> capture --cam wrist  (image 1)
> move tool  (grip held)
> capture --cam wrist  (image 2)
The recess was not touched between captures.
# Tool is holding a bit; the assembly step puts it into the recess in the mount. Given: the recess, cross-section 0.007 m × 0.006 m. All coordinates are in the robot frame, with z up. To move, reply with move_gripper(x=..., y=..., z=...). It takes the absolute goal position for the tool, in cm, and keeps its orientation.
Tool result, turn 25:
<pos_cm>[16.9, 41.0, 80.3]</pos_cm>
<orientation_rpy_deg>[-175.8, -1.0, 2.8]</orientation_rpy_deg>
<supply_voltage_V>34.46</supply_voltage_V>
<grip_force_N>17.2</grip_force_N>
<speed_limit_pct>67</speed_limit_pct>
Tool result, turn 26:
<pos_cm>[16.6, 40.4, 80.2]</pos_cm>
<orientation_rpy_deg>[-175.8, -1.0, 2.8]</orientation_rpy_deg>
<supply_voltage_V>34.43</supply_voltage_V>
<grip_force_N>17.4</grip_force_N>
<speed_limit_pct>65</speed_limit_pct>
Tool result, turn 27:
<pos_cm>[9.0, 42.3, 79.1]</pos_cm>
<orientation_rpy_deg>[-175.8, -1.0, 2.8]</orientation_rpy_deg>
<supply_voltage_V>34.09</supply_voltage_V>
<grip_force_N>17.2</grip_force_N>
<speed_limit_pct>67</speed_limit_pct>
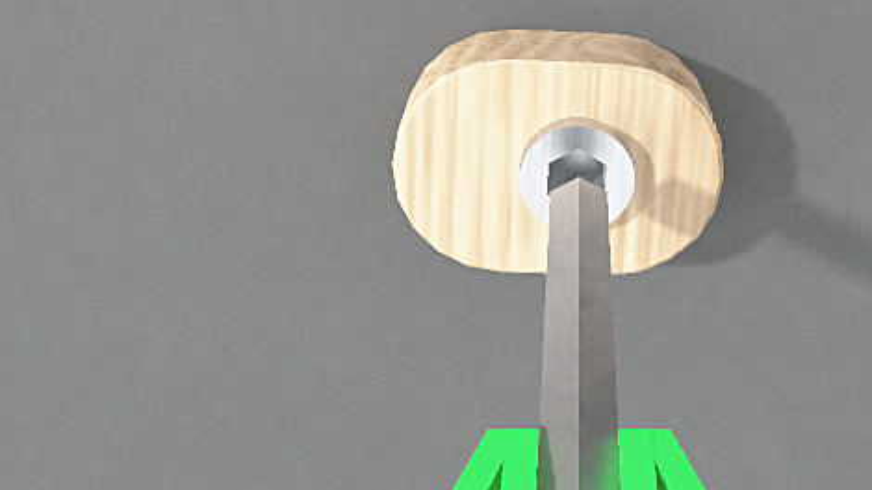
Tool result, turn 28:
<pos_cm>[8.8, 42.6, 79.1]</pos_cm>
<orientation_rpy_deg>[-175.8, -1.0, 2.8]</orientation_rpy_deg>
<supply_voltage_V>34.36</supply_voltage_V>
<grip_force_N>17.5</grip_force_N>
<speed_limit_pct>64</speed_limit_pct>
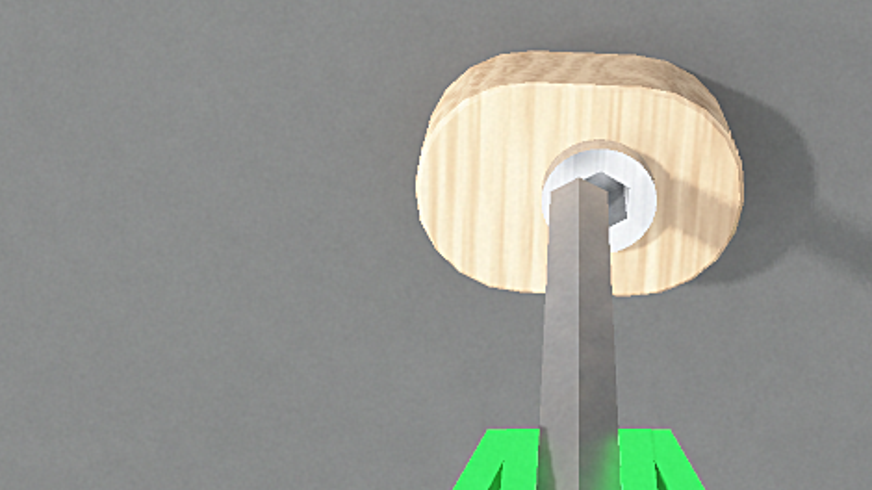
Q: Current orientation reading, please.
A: [-175.8, -1.0, 2.8]
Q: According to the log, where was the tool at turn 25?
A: [16.9, 41.0, 80.3]
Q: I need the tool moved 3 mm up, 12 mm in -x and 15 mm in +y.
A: move_gripper(x=7.6, y=44.1, z=79.4)
